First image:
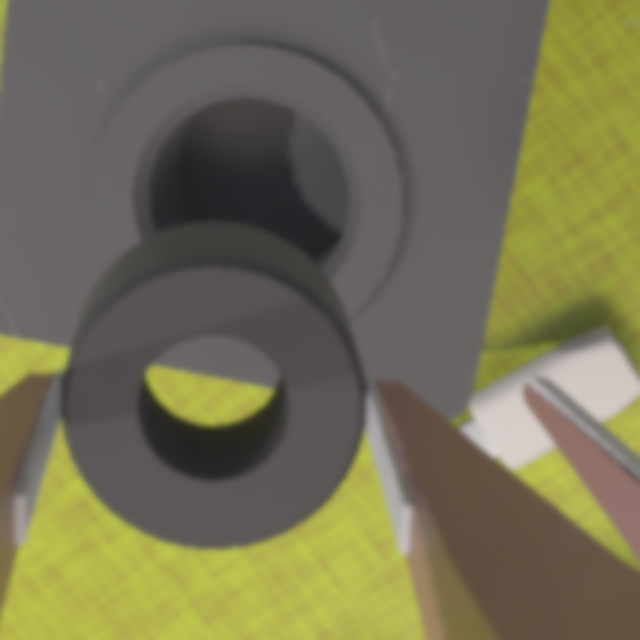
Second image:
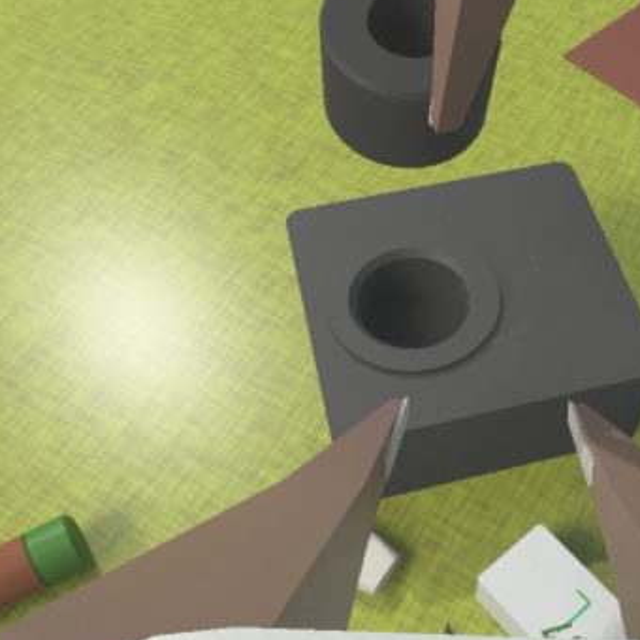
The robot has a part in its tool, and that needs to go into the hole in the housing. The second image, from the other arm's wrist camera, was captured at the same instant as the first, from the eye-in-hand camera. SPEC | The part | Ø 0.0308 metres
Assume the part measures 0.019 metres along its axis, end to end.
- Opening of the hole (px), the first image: (245, 201)
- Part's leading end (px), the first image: (213, 358)
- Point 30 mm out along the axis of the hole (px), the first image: (204, 243)
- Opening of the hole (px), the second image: (412, 297)
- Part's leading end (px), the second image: (406, 100)
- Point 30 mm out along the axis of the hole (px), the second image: (408, 220)
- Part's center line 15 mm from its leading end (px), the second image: (410, 41)
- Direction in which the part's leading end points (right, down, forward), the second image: [-0.10, 0.37, 0.92]
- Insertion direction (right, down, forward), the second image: [-0.01, 0.53, 0.85]
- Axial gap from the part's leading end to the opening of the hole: 74 mm
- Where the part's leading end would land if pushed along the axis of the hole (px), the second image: (417, 329)
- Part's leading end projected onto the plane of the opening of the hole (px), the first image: (312, 222)

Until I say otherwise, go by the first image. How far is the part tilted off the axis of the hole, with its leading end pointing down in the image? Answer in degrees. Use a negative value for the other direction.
1

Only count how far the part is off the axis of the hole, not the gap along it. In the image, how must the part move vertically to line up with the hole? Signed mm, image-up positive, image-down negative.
+3 mm

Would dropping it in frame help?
No

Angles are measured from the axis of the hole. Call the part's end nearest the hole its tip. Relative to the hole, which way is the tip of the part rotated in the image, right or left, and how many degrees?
Left, 11 degrees

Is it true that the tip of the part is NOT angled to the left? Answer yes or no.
no

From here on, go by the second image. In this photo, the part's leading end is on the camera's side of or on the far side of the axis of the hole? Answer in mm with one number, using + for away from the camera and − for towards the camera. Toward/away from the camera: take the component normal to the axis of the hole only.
-11

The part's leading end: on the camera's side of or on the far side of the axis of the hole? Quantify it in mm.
Camera's side, 11 mm

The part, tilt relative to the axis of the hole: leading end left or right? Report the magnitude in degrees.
Left, 5°

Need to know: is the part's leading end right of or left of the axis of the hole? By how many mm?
Right, 1 mm
